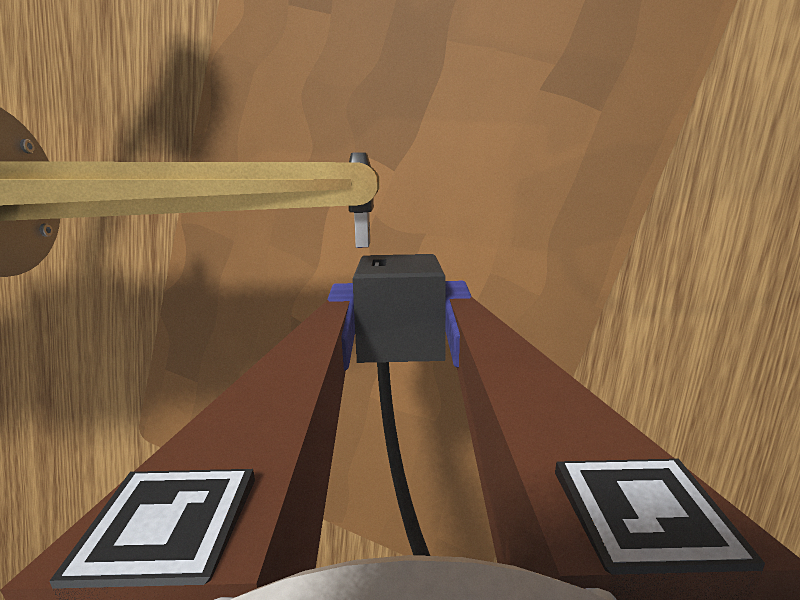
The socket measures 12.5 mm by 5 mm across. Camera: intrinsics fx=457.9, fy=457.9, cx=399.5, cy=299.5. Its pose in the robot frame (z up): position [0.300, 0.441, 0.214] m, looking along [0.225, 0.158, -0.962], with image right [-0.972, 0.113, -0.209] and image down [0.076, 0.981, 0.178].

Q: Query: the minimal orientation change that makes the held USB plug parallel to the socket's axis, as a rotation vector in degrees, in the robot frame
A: [0, 0, 0]
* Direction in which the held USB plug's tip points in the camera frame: [0.02, 0.96, 0.27]
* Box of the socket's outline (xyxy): [371, 259, 386, 266]
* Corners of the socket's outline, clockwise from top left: [373, 259], [386, 259], [385, 265], [371, 266]
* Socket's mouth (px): [379, 262]
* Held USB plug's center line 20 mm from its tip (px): [360, 186]
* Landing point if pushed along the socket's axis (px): [364, 262]
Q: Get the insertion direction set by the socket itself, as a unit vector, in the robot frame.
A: [0.11, 0.99, -0.09]
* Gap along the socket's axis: 0.61 cm
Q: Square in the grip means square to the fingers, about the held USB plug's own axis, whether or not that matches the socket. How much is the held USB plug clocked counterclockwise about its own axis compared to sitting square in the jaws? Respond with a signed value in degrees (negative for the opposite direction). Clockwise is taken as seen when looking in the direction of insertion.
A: 0
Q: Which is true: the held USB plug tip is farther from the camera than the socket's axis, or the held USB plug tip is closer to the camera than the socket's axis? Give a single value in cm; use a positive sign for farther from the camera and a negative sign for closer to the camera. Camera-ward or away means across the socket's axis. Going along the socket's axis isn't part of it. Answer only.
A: 0.15
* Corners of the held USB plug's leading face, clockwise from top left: [358, 242], [370, 242], [368, 247], [355, 248]
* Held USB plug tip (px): [363, 245]
